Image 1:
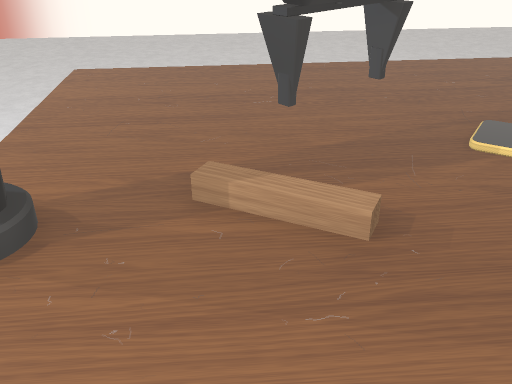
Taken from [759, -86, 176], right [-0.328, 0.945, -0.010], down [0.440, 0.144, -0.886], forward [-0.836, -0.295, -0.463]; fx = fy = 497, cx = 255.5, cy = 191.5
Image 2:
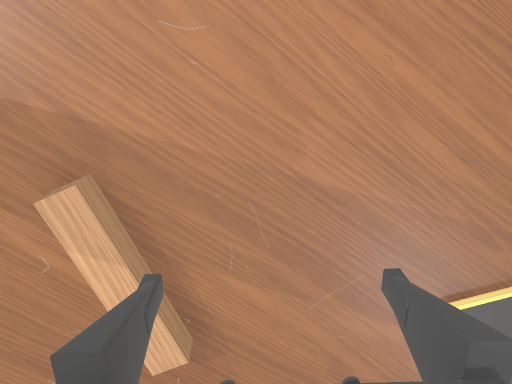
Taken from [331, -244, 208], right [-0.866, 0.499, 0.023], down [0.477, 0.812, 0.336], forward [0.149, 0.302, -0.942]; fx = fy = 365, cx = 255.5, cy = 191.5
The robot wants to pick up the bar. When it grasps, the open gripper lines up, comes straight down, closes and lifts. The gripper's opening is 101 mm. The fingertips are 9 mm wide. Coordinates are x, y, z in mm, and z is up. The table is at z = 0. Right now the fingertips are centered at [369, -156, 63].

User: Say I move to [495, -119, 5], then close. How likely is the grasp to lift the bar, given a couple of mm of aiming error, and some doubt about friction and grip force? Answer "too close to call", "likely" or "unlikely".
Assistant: likely

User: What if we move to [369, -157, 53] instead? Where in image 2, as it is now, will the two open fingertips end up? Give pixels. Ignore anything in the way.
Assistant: [166, 270] and [373, 265]

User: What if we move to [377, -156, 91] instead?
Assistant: [130, 333] and [386, 327]

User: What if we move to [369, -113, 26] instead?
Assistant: [218, 301] and [388, 297]

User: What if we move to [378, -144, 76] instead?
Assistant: [156, 329] and [384, 323]
